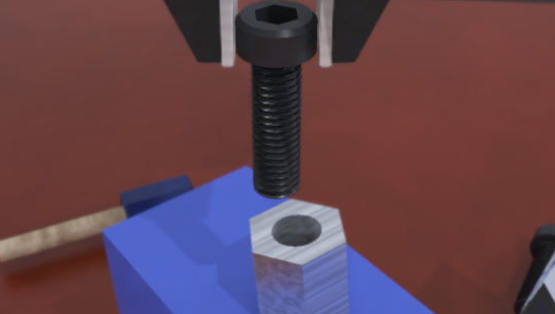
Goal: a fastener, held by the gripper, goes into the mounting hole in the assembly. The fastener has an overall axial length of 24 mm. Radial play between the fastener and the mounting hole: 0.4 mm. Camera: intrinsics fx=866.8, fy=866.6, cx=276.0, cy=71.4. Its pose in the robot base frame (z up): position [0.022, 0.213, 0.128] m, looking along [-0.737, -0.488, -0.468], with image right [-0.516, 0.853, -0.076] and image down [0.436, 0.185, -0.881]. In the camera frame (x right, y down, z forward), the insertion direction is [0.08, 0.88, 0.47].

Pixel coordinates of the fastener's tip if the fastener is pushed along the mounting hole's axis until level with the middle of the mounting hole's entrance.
x=282, y=253

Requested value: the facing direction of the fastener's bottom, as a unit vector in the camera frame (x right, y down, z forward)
[0.00, 0.87, 0.49]

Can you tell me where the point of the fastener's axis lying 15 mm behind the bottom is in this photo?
x=276, y=81

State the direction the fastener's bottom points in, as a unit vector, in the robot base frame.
[0.02, -0.08, -1.00]

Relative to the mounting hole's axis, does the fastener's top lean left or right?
Right

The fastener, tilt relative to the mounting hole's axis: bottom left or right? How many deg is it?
Left, 4°

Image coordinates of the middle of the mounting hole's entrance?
x=296, y=230

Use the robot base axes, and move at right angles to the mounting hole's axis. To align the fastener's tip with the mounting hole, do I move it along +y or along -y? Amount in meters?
-y, 0.0008 m

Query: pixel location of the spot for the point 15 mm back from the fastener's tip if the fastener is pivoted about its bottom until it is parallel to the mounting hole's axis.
x=266, y=80

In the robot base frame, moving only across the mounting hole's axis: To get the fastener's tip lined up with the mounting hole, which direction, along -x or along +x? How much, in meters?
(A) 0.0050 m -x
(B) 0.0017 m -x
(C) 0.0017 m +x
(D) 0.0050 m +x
A

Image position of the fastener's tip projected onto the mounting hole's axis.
x=291, y=164

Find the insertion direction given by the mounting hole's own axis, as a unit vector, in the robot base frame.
[0.00, 0.00, -1.00]

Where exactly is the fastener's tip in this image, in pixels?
x=276, y=186

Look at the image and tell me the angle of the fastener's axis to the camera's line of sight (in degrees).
53°

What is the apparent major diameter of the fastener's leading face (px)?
46 px

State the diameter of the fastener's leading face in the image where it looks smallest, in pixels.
28 px

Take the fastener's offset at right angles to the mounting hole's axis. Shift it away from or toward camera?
Away

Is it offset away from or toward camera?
Toward

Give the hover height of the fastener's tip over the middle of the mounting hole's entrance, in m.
0.0108 m

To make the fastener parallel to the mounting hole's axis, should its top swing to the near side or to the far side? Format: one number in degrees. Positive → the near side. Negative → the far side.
-1

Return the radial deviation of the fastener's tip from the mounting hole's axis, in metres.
0.0050 m
